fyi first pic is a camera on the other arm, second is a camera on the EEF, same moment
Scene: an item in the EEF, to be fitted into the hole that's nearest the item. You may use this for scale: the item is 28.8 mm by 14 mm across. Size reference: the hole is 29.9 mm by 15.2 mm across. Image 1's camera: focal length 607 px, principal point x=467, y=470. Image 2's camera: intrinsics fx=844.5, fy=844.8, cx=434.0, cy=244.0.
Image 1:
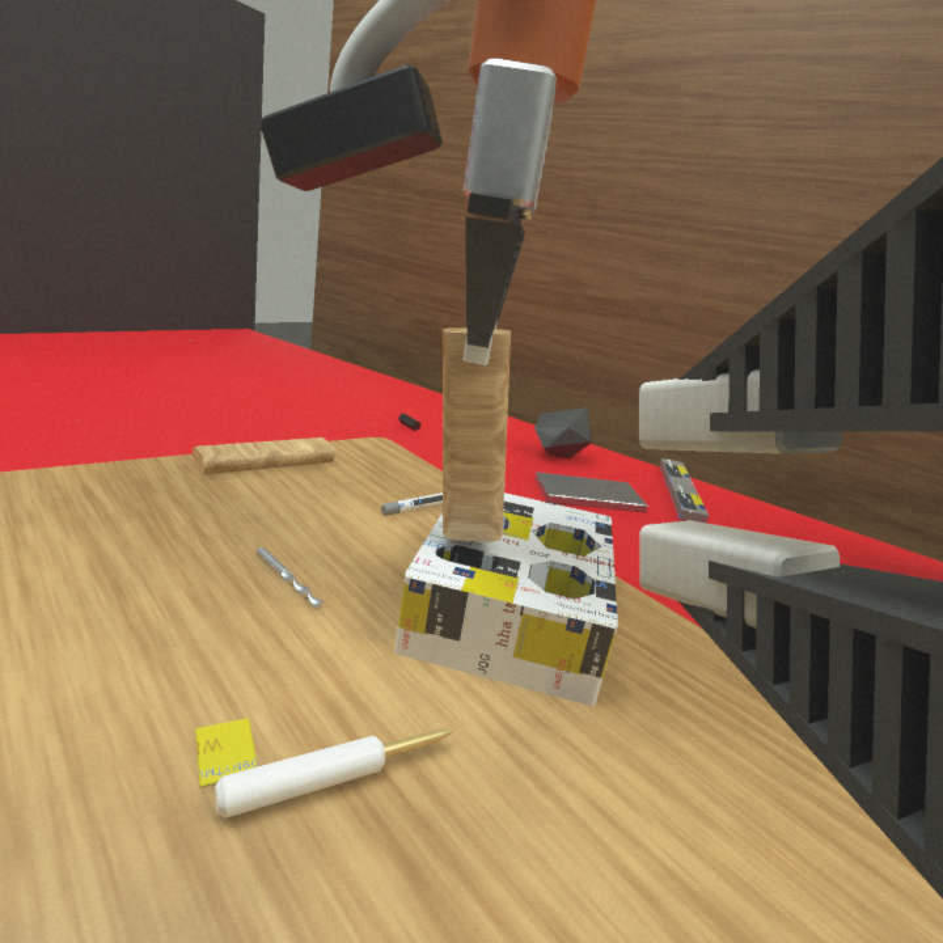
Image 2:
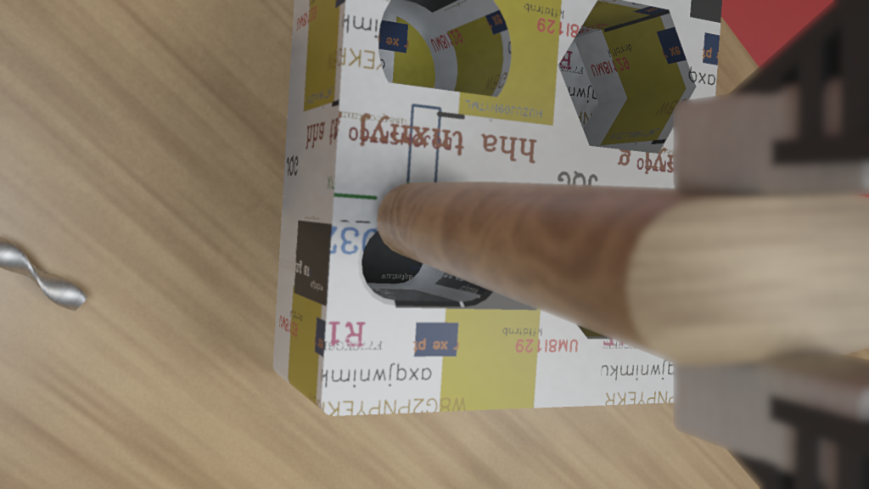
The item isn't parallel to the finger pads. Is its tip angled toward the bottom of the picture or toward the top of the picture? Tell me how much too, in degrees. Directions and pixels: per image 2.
1 degree up
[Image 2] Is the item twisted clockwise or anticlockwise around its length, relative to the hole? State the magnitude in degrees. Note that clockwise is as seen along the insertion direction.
5 degrees anticlockwise
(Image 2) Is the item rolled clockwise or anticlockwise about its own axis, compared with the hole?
anticlockwise
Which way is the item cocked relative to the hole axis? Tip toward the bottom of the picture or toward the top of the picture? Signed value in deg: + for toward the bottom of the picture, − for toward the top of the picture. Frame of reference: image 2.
-3
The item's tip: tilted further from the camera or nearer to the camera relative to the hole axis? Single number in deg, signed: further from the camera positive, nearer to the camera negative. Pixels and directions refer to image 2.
8
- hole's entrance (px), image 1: x=466, y=556
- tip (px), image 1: x=472, y=534
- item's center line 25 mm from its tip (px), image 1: x=473, y=485
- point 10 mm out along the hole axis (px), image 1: x=470, y=537
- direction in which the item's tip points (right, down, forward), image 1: [-0.02, 0.93, 0.36]
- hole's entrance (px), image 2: x=433, y=264
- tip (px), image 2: x=449, y=218
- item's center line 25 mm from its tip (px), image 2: x=494, y=226
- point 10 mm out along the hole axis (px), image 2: x=454, y=268
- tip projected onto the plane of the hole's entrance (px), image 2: x=434, y=217
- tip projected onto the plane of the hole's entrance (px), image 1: x=469, y=547
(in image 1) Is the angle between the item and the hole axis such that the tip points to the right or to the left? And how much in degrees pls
8 degrees right
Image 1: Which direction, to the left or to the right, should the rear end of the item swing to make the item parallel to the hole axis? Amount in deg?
8 degrees right
